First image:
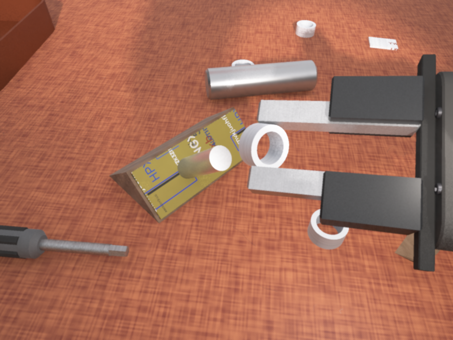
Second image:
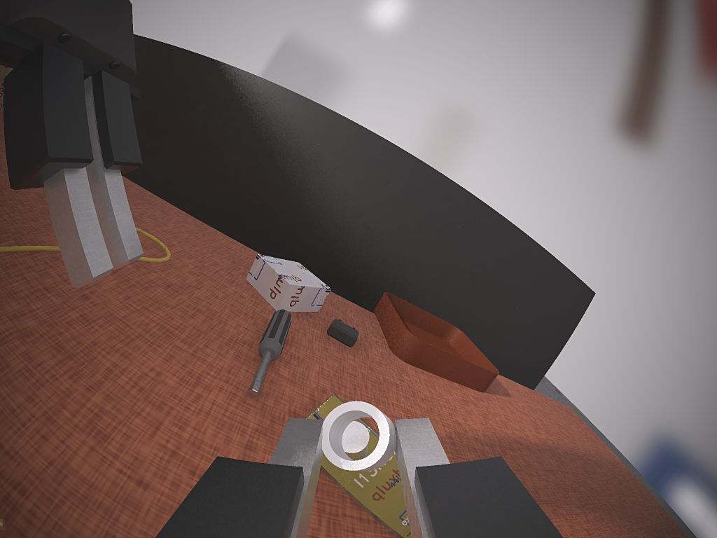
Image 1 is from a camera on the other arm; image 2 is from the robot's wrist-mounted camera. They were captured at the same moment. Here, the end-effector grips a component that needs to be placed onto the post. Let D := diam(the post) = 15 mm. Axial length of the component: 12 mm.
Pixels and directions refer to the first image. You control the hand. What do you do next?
Tilt the component's back end 17.3° toward the top of the picture and 5.9° further from the camera, pivoting on its leading end. Shift the component 1 mm toward the bottom of the picture and 8 mm nearer to the camera. Then guide it straight on.
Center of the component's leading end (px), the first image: x=256, y=145
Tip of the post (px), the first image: x=220, y=158
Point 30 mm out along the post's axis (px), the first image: x=250, y=148
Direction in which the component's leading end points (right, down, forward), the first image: [-0.50, -0.19, 0.84]
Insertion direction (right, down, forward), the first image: [-0.52, 0.13, 0.84]
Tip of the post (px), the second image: x=352, y=436
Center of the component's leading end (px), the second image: x=364, y=439
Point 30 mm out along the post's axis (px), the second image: x=349, y=419
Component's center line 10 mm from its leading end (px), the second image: x=355, y=436
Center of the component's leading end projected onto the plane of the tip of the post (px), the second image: x=363, y=451
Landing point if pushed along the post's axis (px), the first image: x=231, y=152
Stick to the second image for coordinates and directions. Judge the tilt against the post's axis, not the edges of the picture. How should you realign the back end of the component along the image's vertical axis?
Tilt it up
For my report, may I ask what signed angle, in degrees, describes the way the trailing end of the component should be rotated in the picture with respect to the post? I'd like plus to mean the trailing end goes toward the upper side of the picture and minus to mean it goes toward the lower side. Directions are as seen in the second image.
+3.9°
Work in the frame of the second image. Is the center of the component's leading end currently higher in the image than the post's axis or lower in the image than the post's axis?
Lower
